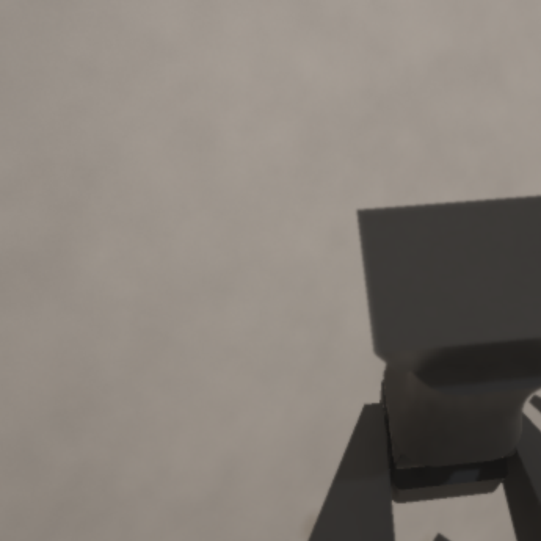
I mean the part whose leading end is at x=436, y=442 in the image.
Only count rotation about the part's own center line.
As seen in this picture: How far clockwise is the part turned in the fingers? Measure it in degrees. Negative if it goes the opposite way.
-5.4
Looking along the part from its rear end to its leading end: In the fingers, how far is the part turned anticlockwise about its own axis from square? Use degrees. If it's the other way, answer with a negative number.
+5.4
